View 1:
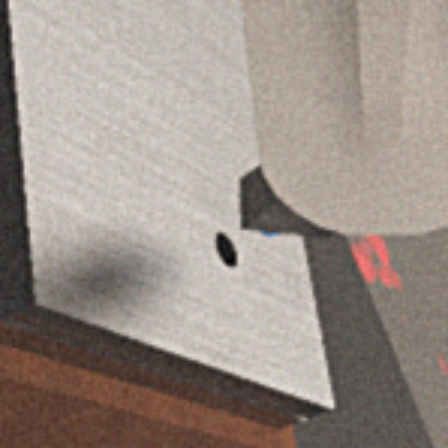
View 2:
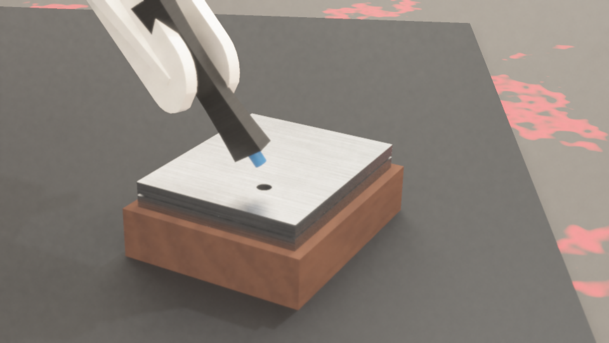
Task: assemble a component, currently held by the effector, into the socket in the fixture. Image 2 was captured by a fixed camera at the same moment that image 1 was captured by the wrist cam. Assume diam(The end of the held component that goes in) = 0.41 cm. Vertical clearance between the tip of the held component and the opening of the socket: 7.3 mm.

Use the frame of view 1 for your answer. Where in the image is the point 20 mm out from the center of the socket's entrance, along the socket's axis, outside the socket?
[364, 188]
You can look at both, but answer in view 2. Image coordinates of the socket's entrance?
[264, 187]
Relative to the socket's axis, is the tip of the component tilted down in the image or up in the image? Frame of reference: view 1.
Down
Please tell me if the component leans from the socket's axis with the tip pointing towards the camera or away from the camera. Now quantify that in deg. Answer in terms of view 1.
34 deg away
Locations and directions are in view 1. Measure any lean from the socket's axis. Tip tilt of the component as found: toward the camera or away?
As found, the tip is tilted 34° away from the camera.
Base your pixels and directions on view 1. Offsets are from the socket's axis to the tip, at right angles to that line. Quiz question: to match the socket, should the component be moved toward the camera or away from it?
Away from it
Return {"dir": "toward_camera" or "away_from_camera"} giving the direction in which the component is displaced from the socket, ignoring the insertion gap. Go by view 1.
{"dir": "toward_camera"}
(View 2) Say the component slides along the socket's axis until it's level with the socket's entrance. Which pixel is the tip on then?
[261, 185]
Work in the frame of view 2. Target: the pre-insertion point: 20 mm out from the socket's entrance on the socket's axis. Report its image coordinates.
[264, 126]
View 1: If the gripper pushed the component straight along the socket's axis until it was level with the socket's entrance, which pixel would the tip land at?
[219, 243]
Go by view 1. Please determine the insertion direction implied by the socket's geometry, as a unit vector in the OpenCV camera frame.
[-0.85, 0.37, 0.37]
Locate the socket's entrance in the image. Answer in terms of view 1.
[226, 250]
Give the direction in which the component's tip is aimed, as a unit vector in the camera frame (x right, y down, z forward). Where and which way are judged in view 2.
[0.53, 0.81, 0.25]
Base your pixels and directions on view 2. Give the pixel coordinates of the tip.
[261, 164]
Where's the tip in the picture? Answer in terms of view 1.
[268, 221]
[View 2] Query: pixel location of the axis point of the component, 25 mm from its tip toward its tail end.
[215, 95]
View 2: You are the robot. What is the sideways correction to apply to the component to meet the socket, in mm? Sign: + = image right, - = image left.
+0.9 mm
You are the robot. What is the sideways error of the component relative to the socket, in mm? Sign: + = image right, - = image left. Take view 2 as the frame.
-0.9 mm
